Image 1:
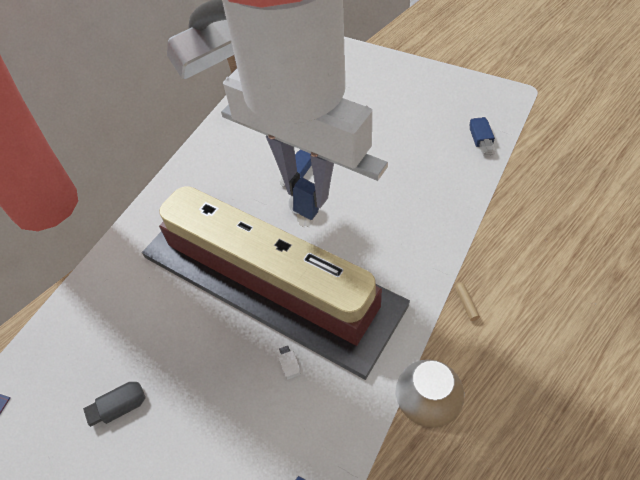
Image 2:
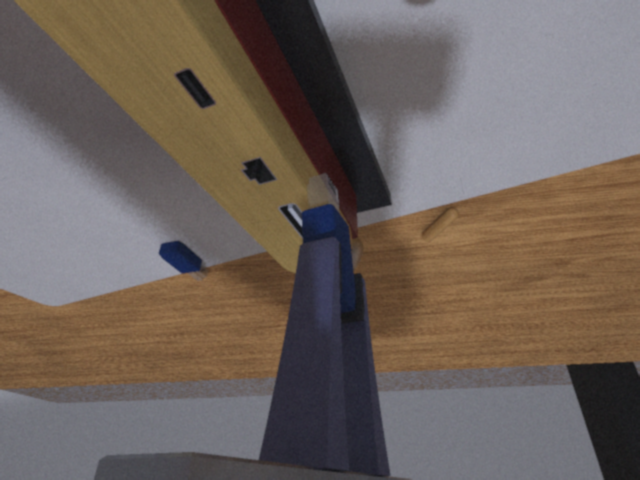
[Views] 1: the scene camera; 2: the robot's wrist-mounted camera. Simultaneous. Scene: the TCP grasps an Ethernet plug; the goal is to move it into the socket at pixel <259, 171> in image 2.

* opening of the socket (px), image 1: (282, 245)
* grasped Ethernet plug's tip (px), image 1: (305, 221)
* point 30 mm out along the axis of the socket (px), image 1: (278, 223)
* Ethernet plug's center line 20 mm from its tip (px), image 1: (305, 207)
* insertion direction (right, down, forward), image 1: [0.06, 0.57, 0.82]
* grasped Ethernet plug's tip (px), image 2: (323, 183)
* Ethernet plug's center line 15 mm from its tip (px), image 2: (326, 218)
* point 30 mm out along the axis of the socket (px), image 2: (250, 236)
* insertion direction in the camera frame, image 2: [0.00, -0.84, 0.55]
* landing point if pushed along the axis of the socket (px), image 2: (323, 167)
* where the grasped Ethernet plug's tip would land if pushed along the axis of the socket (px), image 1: (305, 227)

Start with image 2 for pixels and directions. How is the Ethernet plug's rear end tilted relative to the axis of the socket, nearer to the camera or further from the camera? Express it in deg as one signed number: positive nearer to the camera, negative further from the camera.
-5.1

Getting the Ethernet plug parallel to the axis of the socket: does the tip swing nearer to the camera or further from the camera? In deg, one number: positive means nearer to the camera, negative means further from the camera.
-5.1

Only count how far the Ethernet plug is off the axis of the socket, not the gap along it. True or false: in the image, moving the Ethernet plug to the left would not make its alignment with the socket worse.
True

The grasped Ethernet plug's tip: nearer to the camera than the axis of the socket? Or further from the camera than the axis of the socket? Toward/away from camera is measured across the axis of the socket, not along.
nearer

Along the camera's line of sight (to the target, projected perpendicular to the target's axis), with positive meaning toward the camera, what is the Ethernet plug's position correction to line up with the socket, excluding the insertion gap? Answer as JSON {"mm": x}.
{"mm": -5.7}

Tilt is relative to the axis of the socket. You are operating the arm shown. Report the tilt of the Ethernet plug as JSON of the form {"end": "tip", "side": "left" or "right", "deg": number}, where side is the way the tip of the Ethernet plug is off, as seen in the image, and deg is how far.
{"end": "tip", "side": "left", "deg": 5.0}

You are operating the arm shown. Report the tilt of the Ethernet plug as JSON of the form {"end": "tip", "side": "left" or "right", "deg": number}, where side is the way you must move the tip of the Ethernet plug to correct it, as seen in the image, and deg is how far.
{"end": "tip", "side": "right", "deg": 5.0}

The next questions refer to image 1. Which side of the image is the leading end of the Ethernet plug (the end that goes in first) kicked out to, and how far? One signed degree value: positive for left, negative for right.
6.4°

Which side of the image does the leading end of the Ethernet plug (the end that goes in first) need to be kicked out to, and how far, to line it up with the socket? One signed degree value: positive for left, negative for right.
-6.4°
